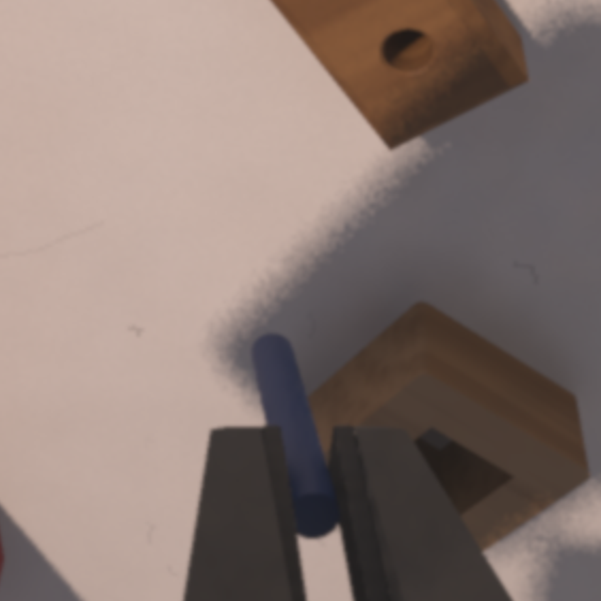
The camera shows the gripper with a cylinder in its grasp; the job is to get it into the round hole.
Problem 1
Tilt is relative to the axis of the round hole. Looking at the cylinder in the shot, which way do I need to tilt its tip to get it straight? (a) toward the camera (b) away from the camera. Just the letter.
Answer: a
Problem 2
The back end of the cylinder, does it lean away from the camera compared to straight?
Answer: No
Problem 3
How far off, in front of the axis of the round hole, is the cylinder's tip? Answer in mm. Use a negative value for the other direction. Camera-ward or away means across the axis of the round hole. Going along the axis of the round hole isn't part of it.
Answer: -22.7
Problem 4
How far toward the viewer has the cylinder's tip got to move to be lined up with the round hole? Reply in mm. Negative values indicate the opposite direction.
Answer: 22.7
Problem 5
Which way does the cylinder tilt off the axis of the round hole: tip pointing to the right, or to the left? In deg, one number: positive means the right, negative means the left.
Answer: -10
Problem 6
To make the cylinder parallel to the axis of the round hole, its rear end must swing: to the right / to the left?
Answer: Left
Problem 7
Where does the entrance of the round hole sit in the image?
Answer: (408, 52)
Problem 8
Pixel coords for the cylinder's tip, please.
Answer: (271, 352)
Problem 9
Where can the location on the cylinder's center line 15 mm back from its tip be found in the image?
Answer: (290, 426)
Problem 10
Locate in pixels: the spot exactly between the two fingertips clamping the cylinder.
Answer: (304, 443)
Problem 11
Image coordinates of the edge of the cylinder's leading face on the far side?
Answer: (272, 371)
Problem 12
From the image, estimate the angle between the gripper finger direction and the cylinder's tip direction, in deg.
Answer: 16
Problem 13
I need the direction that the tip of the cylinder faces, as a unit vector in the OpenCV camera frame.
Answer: [0.00, -0.28, 0.96]
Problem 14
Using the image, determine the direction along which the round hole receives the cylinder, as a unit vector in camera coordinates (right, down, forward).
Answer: [0.16, -0.54, 0.82]
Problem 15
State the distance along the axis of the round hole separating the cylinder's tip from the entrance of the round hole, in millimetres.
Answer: 24.9
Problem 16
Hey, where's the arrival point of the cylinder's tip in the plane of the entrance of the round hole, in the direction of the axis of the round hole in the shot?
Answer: (283, 207)
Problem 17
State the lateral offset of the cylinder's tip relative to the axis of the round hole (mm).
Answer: 26.5
